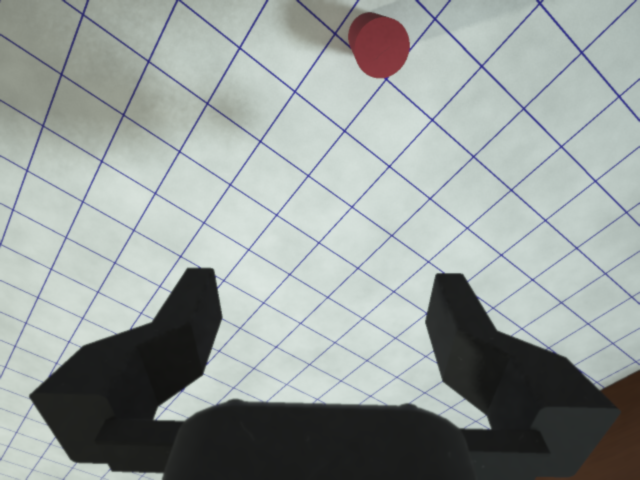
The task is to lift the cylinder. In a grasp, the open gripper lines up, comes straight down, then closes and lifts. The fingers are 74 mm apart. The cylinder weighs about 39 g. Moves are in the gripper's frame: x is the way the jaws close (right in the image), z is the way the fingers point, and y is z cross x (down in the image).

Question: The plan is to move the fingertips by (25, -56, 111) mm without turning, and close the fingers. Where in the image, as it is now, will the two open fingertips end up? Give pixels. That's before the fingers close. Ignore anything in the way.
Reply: (305, 72) and (448, 74)

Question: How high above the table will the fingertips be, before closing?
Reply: 71 mm

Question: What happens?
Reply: It's held firmly, and lifts cleanly.
